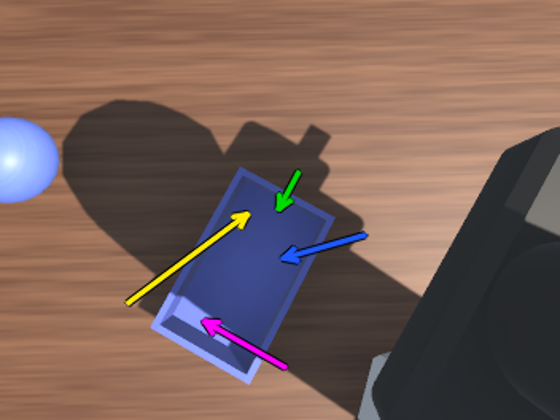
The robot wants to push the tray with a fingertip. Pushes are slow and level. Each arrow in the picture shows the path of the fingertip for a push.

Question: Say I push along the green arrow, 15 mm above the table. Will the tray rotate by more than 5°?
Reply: No
